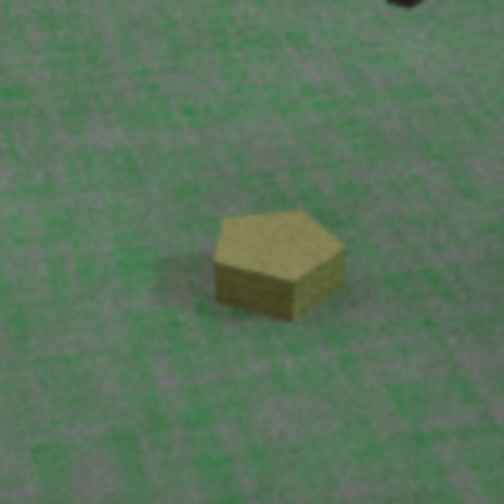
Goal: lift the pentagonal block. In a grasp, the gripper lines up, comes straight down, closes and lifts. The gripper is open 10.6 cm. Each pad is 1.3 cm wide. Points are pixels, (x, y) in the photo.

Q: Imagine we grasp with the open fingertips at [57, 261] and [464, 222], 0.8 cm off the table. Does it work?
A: Yes.
